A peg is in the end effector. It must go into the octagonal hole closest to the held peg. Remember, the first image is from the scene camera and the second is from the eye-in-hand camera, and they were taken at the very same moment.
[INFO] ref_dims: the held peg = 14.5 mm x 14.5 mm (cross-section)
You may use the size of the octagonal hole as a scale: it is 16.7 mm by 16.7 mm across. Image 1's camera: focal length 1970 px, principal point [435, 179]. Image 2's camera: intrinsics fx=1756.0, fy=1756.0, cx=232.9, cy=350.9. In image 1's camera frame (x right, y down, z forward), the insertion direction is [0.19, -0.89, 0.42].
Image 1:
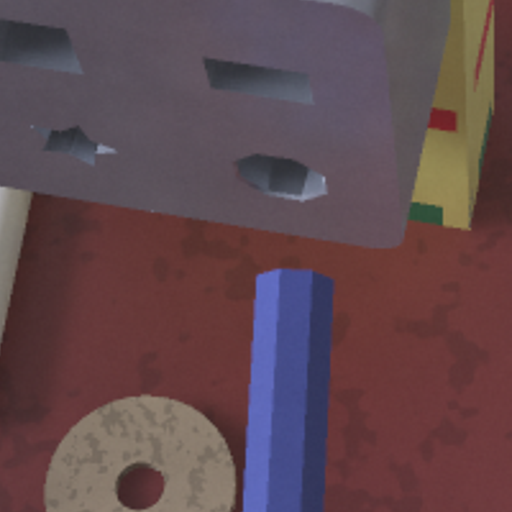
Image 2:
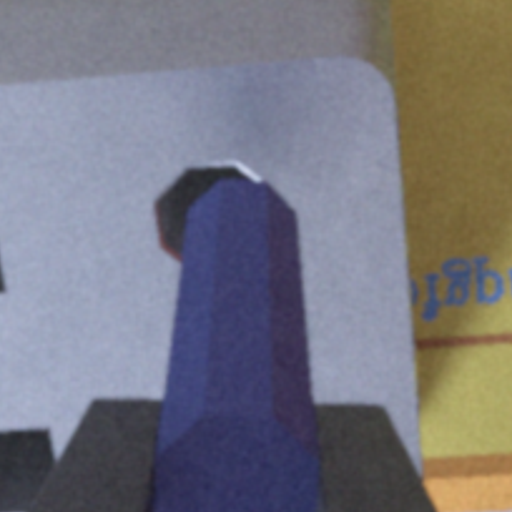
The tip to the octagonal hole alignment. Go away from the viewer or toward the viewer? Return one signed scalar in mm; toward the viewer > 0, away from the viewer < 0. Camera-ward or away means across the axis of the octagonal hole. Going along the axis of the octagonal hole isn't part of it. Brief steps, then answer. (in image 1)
Image 1: tip at [295, 282], octagonal hole at [279, 177]
Image 2: tip at [242, 232], octagonal hole at [217, 220]
Let g be the gap along the axis, d the offset away from image 1's camera, and s the offset to the right in image 1
s ≈ 7.5 mm
In image 1 it looks 18.5 mm out along the axis: 0.91 g + 0.41 d = 18.5
In image 2 it looks 3.5 mm across the axis (right is positive): 1.0 d - 0.07 s = 3.5
Solving: g = 18.5 mm, d = 4.0 mm
Final answer: +4.0

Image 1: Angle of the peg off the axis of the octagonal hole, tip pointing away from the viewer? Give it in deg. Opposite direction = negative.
-2

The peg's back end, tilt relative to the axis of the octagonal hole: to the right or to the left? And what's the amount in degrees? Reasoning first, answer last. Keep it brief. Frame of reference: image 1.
Tip at [295, 282]
30 mm back along its center line: [286, 437]
If it were straight, that would be at [259, 431]
The difference has a component of 28.4 px to the right
At about 5.46 px/mm, that's 28.4 / 5.46 = 5.2 mm
Its back end leans asin(5.2 / 30) = 10° that way, so its tip points to the left
Final answer: 10° right
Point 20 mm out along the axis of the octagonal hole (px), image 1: [256, 272]
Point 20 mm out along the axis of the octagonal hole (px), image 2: [207, 284]
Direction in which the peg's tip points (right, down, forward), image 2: [0.01, -0.34, 0.94]
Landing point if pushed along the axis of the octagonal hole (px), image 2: [249, 175]
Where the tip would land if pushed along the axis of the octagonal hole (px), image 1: [315, 195]
